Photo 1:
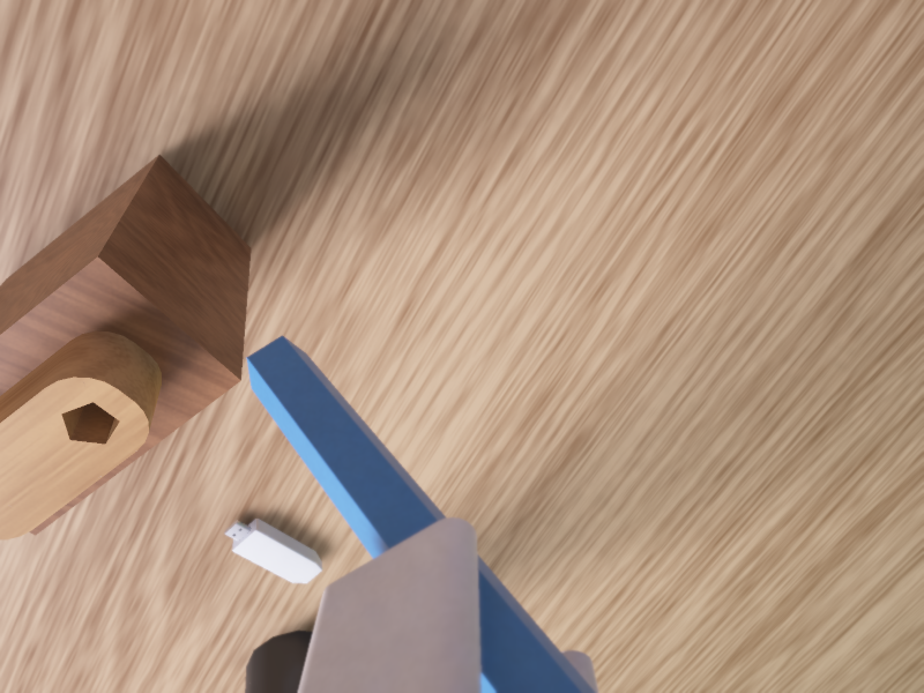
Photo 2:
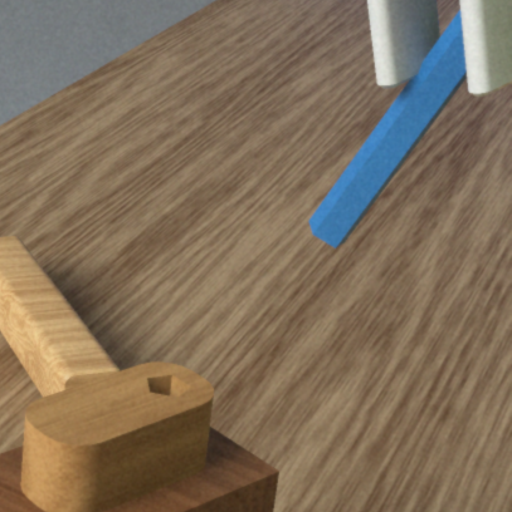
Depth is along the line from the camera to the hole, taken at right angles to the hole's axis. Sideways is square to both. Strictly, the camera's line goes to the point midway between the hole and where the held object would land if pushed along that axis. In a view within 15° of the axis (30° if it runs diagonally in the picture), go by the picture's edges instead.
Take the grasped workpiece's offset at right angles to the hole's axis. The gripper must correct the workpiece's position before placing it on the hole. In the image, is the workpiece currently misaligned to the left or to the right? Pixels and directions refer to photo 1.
To the right
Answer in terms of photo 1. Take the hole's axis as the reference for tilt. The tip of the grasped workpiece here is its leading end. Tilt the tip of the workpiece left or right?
Right
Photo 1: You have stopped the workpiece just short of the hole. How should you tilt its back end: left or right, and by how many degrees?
Left, 25°
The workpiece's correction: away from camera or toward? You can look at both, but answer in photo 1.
Away from the camera.
